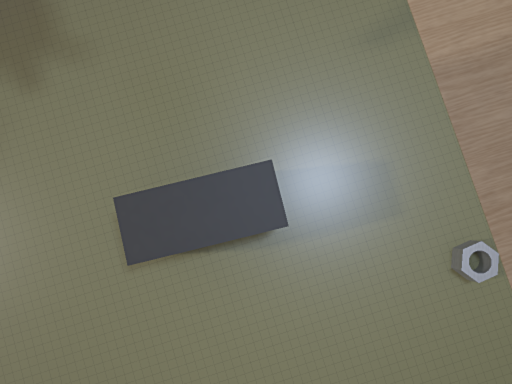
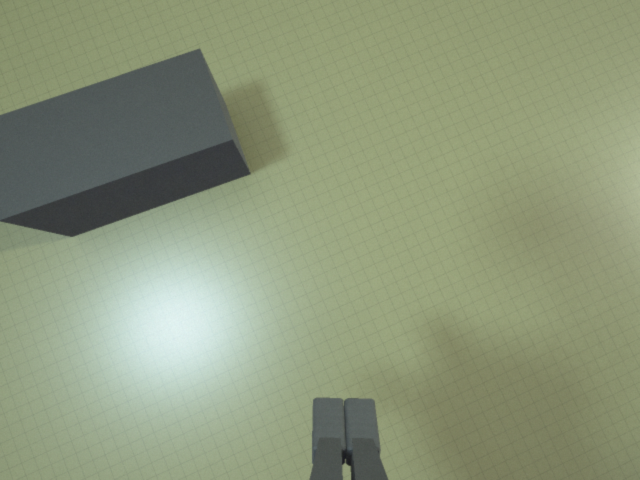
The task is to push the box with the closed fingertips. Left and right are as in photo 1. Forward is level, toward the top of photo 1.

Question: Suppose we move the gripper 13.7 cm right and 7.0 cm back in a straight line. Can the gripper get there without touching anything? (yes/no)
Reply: yes
